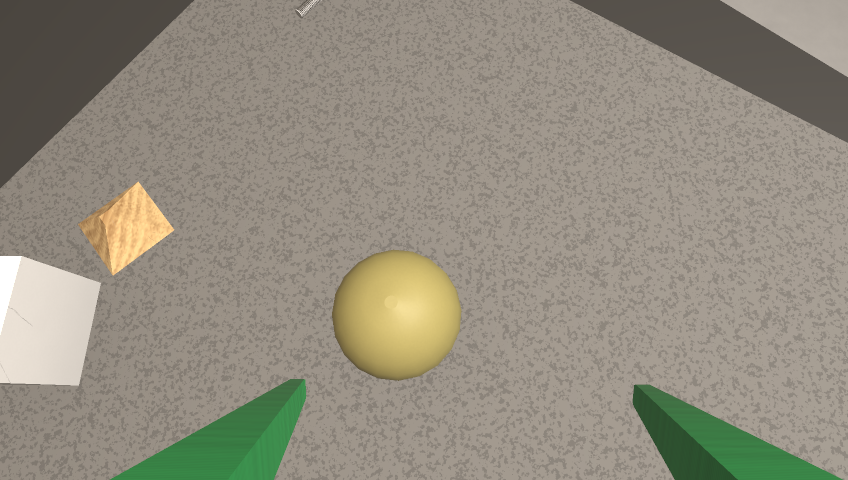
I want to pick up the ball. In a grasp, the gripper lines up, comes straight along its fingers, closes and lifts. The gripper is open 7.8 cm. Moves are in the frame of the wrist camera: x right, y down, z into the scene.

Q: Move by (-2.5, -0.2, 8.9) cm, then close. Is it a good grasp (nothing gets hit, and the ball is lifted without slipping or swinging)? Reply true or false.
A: true

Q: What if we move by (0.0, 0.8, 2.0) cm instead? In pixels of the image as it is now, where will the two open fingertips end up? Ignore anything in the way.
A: (322, 395) and (603, 400)

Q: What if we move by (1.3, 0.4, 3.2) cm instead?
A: (373, 368) and (631, 372)

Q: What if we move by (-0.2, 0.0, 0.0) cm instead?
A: (297, 387) and (625, 393)

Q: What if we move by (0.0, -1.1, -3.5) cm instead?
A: (257, 382) and (721, 390)
